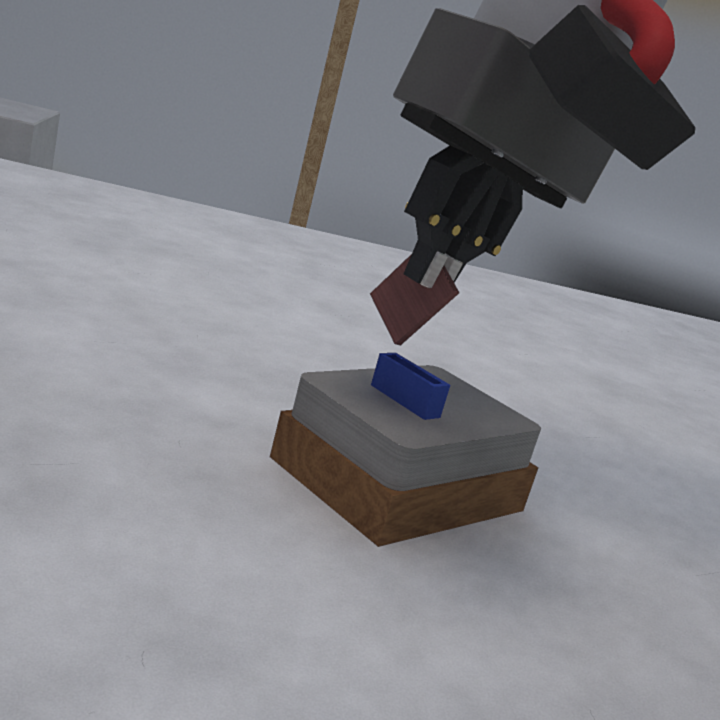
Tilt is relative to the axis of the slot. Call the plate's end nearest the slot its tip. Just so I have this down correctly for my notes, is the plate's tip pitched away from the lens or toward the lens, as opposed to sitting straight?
Away
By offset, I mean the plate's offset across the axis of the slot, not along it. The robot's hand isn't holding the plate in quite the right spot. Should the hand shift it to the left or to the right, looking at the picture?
It should shift it to the right.
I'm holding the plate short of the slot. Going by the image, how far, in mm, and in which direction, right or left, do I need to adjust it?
19 mm, right
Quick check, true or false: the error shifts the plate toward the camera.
False
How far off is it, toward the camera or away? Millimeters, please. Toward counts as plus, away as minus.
-8 mm
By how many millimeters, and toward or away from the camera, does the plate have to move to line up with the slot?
8 mm toward the camera.
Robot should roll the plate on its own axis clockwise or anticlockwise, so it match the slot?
anticlockwise
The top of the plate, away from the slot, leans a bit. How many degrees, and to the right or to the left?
29.3° to the right
